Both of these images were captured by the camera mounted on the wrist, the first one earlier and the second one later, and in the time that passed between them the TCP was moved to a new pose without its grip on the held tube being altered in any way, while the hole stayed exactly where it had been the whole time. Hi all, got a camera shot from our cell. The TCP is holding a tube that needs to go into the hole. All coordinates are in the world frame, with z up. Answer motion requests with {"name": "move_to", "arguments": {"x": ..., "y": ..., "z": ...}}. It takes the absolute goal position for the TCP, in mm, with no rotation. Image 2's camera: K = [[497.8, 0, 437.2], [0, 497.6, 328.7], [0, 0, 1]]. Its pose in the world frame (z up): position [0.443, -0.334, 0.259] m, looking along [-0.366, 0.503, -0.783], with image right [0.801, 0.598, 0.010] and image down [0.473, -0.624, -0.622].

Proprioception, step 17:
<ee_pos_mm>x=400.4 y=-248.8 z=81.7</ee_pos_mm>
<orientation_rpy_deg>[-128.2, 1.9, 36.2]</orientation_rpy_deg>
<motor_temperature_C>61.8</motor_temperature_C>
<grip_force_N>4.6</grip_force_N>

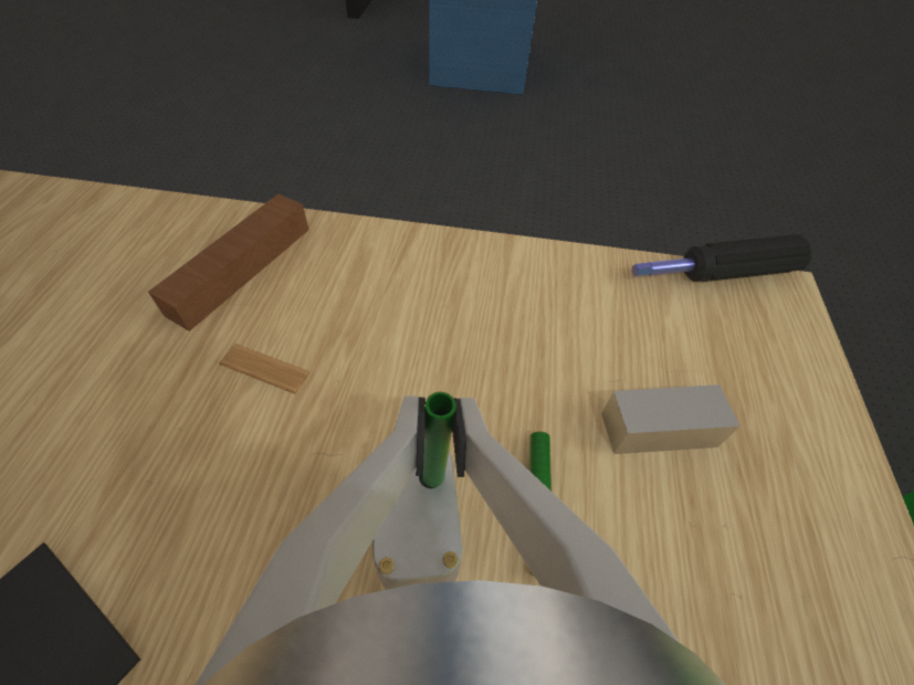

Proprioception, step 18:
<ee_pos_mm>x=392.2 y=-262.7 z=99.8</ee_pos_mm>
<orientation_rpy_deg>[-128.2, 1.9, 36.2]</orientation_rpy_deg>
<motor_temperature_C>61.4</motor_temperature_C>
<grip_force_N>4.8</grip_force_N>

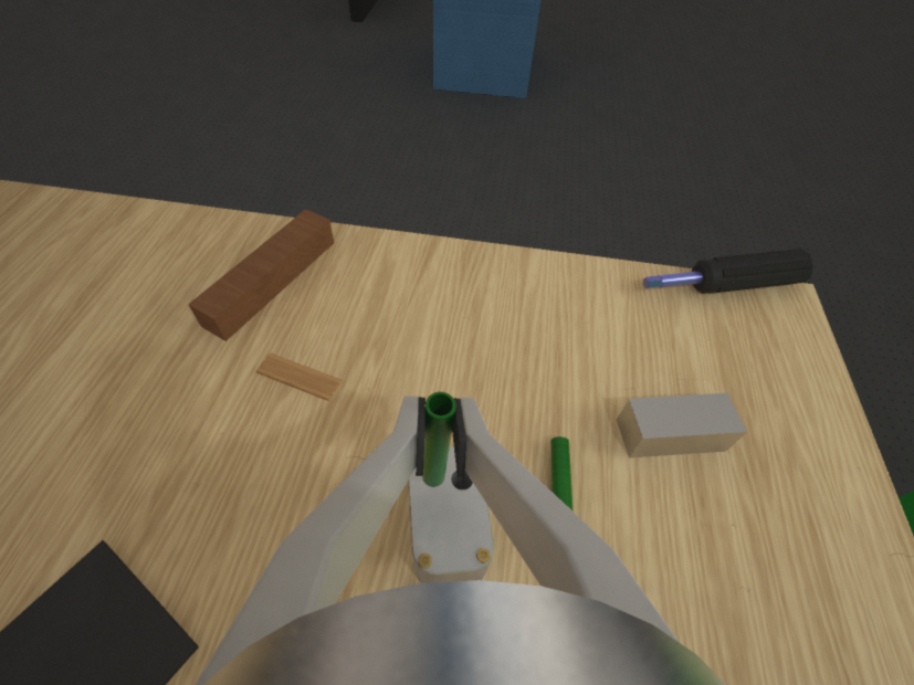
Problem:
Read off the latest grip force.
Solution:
4.8 N
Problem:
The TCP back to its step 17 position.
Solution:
{"name": "move_to", "arguments": {"x": 400.4, "y": -248.8, "z": 81.7}}
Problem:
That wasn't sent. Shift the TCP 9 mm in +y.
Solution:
{"name": "move_to", "arguments": {"x": 392.2, "y": -253.7, "z": 99.8}}
